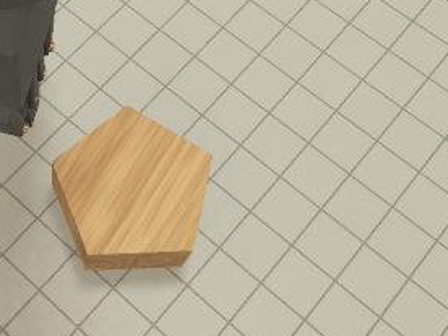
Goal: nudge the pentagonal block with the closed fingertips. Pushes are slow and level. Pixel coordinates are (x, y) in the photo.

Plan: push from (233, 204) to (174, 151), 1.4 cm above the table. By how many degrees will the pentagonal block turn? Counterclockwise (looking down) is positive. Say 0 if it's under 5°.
28
